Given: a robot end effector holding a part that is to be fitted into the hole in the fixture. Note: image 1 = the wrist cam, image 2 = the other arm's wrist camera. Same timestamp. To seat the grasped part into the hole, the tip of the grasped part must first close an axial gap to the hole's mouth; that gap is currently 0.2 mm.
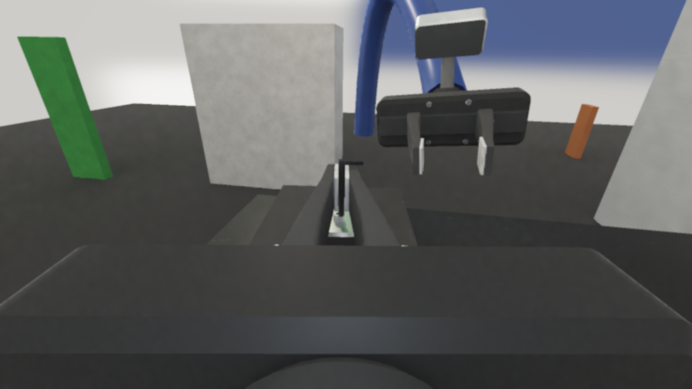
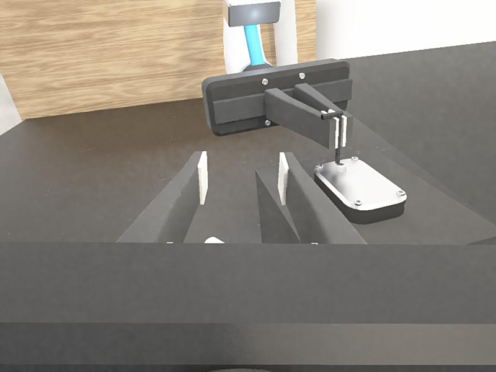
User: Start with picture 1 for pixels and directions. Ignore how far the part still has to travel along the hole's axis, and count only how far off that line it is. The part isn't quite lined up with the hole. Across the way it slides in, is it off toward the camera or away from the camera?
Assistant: toward

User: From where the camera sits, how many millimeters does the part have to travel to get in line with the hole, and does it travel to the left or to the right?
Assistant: 1.6 mm, to the left

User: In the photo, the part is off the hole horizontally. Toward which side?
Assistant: The right side

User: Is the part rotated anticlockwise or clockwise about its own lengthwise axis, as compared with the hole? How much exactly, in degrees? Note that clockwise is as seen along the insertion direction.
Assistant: Can't tell exactly from this view: somewhere between 32.0° clockwise and 33.0° anticlockwise. A closer look or another angle would help.
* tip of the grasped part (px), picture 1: (341, 215)
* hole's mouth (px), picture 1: (338, 213)
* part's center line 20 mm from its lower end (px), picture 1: (341, 185)
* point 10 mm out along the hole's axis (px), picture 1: (338, 199)
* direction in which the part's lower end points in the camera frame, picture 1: [-0.01, 0.90, 0.43]
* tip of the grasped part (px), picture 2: (337, 162)
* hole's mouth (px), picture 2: (341, 164)
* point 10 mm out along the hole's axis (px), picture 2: (342, 150)
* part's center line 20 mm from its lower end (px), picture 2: (338, 135)
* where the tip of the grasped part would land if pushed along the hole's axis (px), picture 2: (337, 163)
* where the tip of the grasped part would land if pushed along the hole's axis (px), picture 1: (341, 215)
